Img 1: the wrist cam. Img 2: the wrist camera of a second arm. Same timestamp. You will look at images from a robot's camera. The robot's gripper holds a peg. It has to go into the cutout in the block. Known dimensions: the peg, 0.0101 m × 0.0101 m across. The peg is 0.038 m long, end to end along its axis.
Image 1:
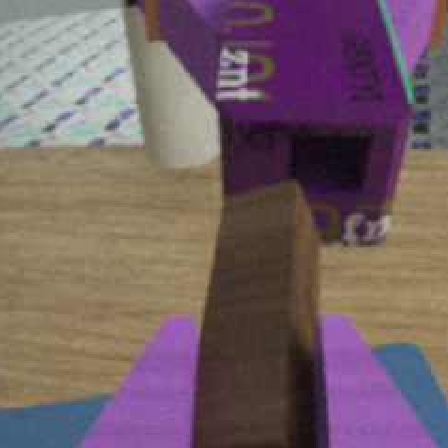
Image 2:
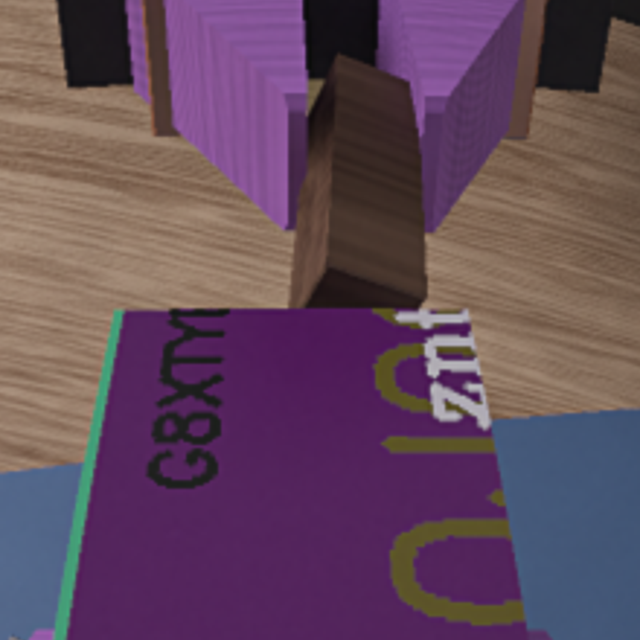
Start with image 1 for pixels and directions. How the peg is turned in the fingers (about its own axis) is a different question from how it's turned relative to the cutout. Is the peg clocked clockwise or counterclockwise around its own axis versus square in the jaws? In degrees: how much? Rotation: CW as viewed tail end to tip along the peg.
Counterclockwise, 21.0°
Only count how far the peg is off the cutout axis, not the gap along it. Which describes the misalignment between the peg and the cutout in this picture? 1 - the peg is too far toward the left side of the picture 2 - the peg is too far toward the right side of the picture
1
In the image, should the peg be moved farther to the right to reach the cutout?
Yes
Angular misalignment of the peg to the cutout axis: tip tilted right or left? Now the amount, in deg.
Right, 3.0°
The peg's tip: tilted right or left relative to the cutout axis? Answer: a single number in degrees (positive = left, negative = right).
-3.0
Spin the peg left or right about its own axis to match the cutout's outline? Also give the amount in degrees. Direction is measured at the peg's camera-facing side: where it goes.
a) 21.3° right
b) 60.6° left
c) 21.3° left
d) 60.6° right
a
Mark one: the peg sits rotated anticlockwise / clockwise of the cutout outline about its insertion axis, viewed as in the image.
anticlockwise
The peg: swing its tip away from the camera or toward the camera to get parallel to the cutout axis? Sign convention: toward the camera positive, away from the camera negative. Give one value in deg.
6.8
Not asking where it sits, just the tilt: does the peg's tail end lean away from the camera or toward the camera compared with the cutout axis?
Toward
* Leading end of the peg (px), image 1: (273, 215)
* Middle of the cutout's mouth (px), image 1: (328, 165)
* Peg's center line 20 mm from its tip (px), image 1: (263, 328)
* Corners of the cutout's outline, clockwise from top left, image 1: (290, 134), (372, 135), (362, 193), (287, 192)
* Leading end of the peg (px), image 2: (355, 316)
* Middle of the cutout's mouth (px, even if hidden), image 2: (265, 384)
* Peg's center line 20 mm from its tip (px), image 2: (358, 188)
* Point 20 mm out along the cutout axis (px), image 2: (269, 252)
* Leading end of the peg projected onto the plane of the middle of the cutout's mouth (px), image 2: (360, 388)
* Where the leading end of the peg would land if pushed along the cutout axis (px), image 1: (272, 166)
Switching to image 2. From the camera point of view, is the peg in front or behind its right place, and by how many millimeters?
Behind, 0.6 mm
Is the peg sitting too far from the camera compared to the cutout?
Yes
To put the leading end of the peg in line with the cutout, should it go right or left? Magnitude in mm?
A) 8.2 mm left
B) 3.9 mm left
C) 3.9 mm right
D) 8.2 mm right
A
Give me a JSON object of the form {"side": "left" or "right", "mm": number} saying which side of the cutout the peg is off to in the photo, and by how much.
{"side": "right", "mm": 8.2}
